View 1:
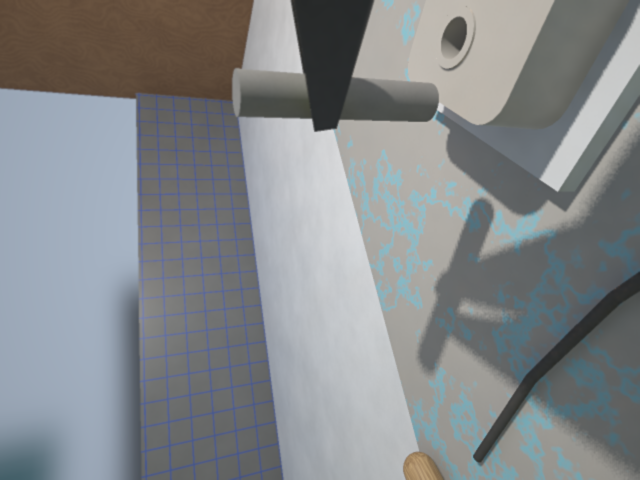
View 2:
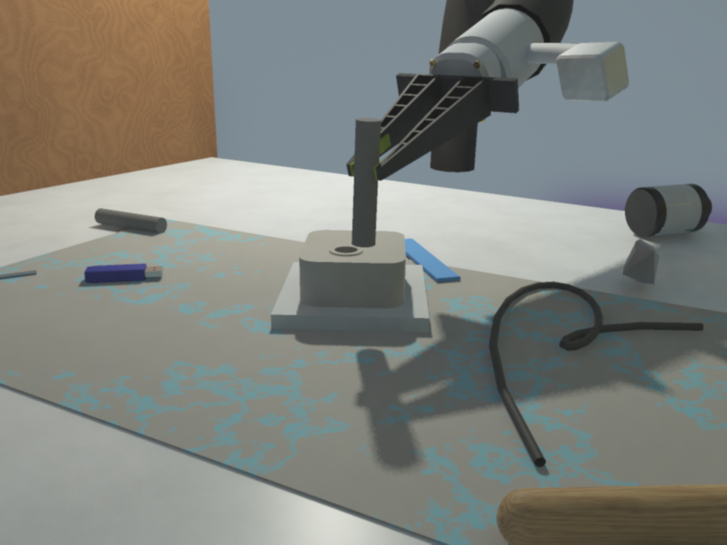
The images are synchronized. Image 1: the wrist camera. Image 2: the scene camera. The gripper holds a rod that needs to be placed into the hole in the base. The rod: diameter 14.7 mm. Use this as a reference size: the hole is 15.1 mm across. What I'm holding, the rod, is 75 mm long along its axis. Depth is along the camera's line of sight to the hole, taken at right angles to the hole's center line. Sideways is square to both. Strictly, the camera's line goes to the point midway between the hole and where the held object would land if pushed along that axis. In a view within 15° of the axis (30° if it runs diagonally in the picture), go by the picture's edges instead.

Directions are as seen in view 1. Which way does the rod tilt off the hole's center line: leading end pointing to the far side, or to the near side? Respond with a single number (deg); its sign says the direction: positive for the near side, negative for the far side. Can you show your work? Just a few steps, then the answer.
If it were straight, the rod would be seen about 55° from end-on
It's seen about 53° from end-on
Its back end leans 55 - 53 = 2° to the near side, so its leading end points to the far side
=> -2

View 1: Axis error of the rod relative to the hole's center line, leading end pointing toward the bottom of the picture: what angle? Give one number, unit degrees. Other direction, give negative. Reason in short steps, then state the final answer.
Leading end at [426, 102]
50 mm back along its center line: [308, 96]
If it were straight, that would be at [307, 90]
The difference has a component of 5.5 px toward the bottom of the picture
At about 3.06 px/mm, that's 5.5 / 3.06 = 1.8 mm
Its back end leans asin(1.8 / 50) = 2° that way, so its leading end points toward the top of the picture
=> -2
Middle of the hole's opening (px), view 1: [453, 38]
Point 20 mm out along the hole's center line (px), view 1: [410, 30]
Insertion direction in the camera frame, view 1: [0.93, -0.05, 0.36]
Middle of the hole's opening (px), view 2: [346, 249]
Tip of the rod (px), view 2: [363, 243]
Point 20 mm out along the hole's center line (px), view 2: [346, 219]
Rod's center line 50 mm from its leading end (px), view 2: [366, 162]
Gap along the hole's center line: 10.6 mm
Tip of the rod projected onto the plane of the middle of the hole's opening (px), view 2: [363, 260]
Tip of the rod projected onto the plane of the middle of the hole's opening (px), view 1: [448, 105]

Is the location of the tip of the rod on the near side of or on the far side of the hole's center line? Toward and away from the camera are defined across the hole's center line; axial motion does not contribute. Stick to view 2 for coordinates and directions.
Near side

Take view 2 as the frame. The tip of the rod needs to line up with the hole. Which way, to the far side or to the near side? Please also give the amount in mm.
Far side, 22.7 mm
